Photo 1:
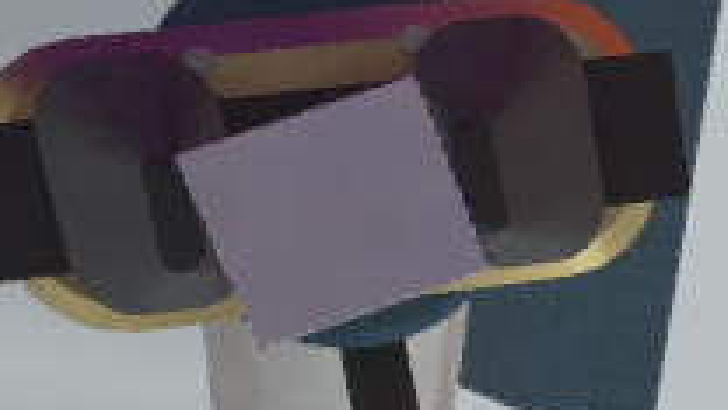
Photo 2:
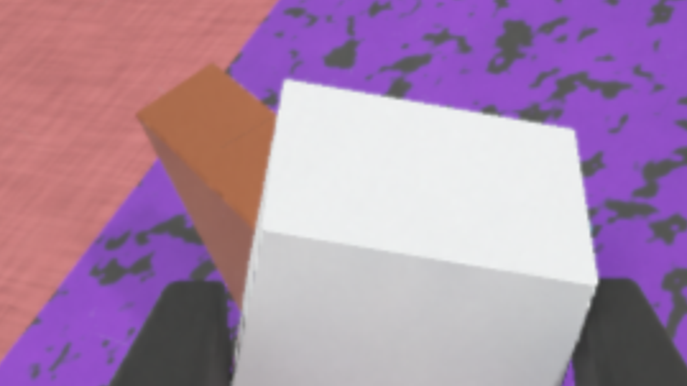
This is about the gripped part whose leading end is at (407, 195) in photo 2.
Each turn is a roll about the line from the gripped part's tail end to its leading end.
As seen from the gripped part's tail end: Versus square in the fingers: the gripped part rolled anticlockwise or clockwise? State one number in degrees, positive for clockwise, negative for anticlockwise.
11.6
